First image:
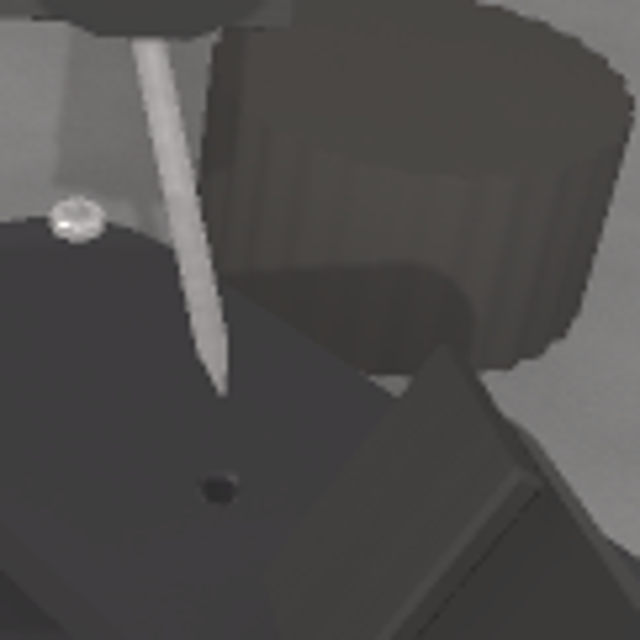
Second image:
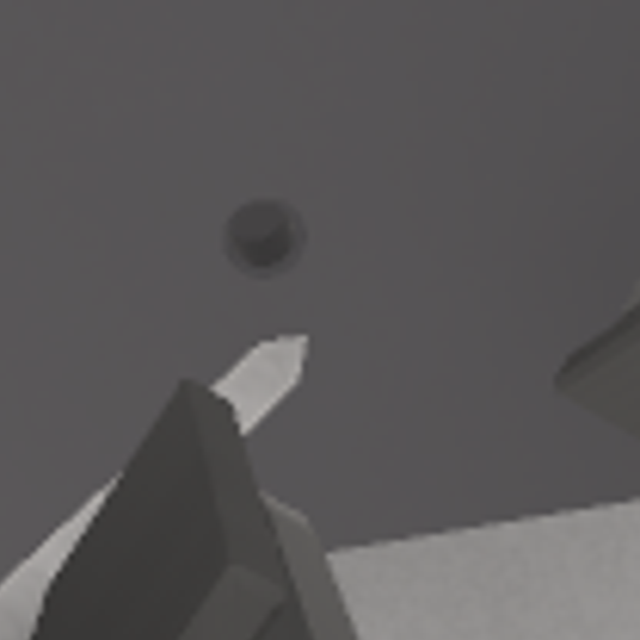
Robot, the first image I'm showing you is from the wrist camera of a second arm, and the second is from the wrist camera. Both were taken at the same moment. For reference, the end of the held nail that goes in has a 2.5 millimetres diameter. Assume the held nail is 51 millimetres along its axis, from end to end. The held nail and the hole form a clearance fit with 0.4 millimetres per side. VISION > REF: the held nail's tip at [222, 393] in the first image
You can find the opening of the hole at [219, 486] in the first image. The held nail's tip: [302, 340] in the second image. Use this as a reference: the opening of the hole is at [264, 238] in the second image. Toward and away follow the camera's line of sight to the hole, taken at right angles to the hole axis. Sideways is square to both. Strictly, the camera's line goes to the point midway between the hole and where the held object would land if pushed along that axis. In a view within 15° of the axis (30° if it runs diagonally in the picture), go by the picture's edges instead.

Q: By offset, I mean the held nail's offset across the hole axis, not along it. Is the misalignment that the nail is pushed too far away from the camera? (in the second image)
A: Yes

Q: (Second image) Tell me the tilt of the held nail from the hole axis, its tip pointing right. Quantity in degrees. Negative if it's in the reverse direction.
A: +26
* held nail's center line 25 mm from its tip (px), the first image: [159, 94]
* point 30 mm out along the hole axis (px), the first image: [260, 191]
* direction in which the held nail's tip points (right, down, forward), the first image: [0.22, 0.96, 0.18]
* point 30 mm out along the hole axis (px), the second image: [344, 448]
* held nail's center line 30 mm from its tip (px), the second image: [40, 591]
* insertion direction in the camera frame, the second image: [0.00, -0.38, 0.92]
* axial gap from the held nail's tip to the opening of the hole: 11.4 mm
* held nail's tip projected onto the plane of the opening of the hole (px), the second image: [275, 268]
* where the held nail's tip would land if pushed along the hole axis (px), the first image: [208, 496]

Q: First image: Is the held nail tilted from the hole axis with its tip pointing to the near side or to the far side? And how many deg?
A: near side, 20°

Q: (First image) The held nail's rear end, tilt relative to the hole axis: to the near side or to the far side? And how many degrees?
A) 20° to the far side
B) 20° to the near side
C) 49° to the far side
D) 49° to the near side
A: A

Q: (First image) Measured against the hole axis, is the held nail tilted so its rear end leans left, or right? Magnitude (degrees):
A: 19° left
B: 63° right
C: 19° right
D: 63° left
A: A

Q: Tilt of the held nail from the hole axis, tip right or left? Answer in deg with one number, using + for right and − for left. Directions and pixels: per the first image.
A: +19
